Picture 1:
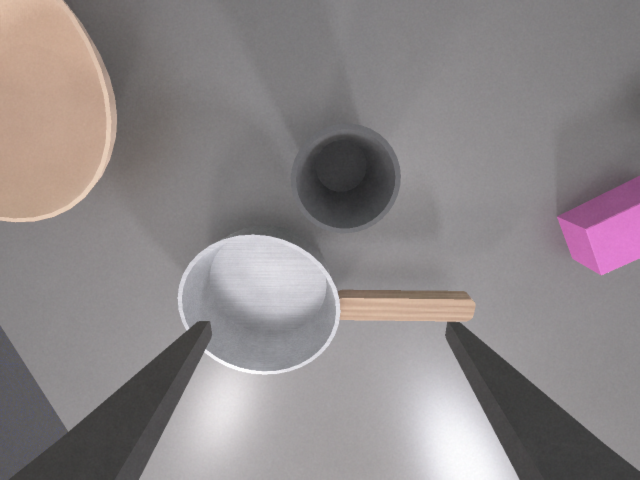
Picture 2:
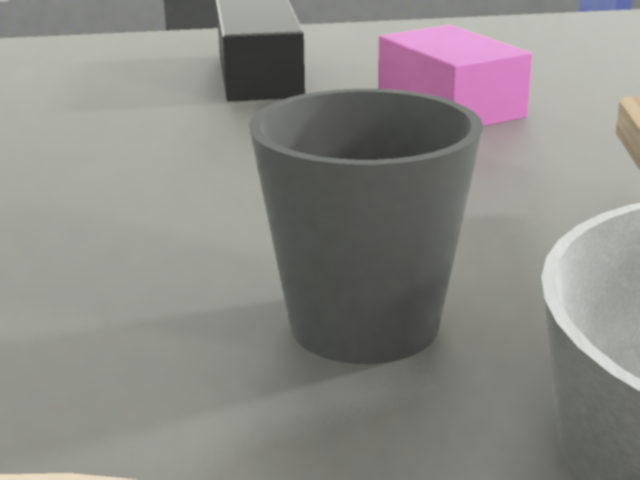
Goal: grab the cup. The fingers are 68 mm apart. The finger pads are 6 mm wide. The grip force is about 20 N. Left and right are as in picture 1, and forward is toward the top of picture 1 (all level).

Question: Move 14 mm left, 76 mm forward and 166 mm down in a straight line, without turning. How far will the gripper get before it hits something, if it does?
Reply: All the way
